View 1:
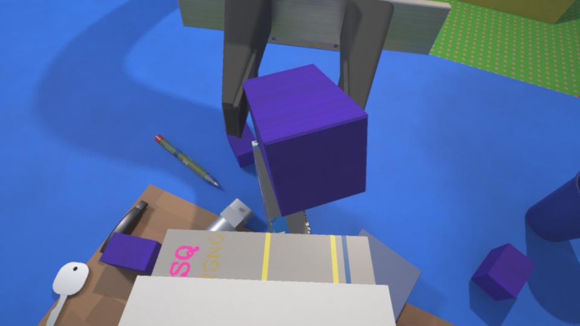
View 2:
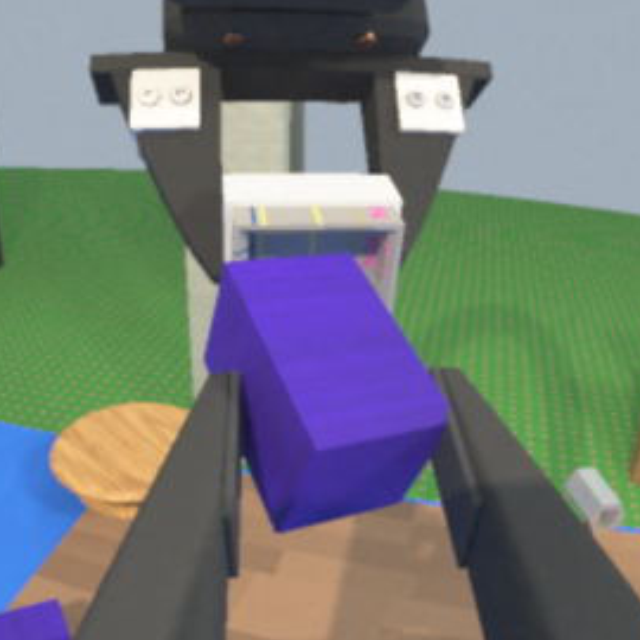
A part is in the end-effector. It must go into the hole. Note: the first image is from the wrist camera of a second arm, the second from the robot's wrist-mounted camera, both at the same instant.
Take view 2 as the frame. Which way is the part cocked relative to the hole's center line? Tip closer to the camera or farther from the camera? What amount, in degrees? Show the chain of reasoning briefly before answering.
If it were straight, the part would be seen about 34° from end-on
It's seen about 50° from end-on
Its tail end leans 50 - 34 = 16° farther from the camera, so its tip points closer to the camera
Answer: 16° closer
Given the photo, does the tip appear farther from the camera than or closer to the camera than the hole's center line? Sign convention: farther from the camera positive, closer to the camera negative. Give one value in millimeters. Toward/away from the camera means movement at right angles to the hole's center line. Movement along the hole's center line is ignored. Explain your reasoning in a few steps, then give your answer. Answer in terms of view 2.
View 2: tip at [273, 305], hole at [315, 297]
View 1: tip at [321, 171], hole at [270, 270]
Let g be the gap along the axis, d the offset away from view 2's camera, and s the offset to the right in view 2
s ≈ -8.8 mm
In view 2 it looks -0.5 mm out along the axis: 0.56 g + 0.83 d + 0.04 s = -0.5
In view 1 it looks 24.2 mm out along the axis: 0.94 g - 0.35 d + 0.06 s = 24.2
Solving: g = 21.0 mm, d = -14.3 mm
Answer: -14.3
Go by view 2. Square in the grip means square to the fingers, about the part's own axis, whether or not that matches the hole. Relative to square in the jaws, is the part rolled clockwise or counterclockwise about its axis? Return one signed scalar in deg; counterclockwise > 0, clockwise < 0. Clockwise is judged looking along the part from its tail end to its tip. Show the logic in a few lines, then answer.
Across its tip, its midline runs from [214, 311] to [329, 299]
Square in the fingers, that would run from [213, 322] to [331, 288]
So it's rolled about 14° clockwise
Answer: -14
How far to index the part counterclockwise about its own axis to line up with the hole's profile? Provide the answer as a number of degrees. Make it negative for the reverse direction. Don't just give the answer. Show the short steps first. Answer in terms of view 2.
Across its tip, its midline runs from [214, 311] to [329, 299]
Matched to the hole, that would run from [213, 318] to [331, 293]
So it's rolled about 9° clockwise
Answer: 9
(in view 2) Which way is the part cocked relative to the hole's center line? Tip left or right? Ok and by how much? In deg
13° left
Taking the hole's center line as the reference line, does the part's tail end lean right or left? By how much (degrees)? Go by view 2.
13° right
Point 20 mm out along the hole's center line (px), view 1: [275, 200]
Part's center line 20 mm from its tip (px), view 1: [299, 132]
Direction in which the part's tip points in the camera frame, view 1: [0.26, 0.57, -0.78]
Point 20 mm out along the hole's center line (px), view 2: [328, 350]
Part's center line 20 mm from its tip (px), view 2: [314, 383]
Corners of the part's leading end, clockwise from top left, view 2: [225, 261], [346, 253], [313, 341], [204, 355]
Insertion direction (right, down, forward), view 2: [-0.09, -0.61, 0.79]
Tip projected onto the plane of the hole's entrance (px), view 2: [265, 251]
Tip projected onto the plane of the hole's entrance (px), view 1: [326, 250]
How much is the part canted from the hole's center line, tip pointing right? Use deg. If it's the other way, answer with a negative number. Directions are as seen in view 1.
17
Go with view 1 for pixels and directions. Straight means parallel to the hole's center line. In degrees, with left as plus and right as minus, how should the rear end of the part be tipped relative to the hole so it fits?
-17°
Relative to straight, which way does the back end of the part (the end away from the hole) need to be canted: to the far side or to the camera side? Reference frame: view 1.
Camera side
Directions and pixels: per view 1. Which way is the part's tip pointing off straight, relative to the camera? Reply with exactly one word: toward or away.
toward
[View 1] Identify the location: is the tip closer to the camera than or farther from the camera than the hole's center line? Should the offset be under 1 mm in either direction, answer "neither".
Closer
